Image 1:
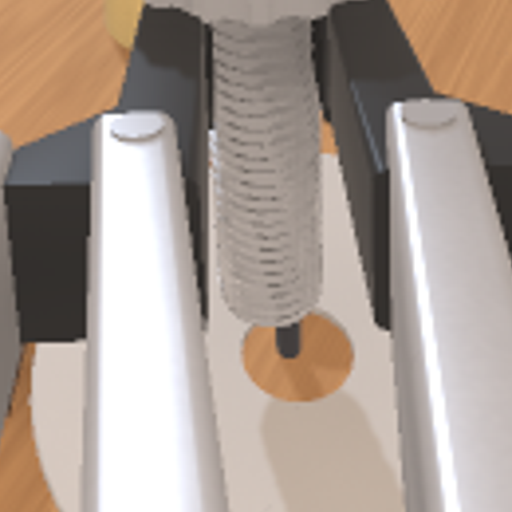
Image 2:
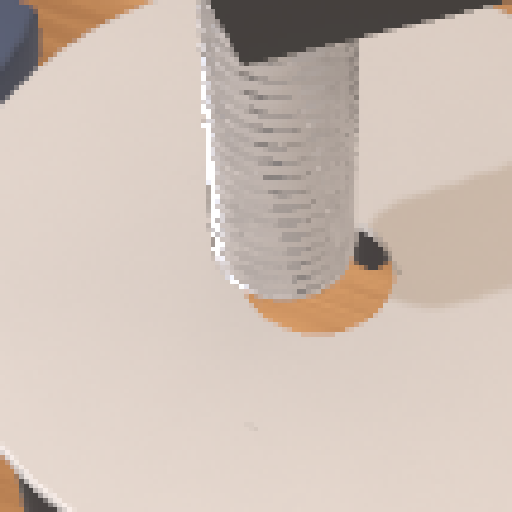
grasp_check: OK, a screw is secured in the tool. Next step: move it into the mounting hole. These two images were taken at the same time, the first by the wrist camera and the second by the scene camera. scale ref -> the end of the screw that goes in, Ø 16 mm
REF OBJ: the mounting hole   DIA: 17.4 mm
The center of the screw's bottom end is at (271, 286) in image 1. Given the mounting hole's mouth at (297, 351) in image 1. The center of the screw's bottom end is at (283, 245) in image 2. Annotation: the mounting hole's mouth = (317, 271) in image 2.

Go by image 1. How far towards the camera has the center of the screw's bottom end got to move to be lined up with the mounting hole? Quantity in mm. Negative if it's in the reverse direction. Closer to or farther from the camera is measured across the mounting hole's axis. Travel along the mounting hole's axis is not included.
4.0
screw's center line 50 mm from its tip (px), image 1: (260, 36)
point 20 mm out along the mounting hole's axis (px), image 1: (295, 266)
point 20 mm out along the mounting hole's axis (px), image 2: (317, 162)
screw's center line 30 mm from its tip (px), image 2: (280, 68)
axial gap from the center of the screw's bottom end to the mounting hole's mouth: 10.4 mm
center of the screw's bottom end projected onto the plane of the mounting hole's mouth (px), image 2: (284, 300)
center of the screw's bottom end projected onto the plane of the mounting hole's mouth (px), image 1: (272, 329)
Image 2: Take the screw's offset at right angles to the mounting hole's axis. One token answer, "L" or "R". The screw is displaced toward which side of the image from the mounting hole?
L
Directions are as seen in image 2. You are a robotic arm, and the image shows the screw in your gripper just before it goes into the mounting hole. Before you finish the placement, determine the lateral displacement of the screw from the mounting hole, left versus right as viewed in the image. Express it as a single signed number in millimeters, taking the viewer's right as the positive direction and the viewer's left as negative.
-3.7 mm
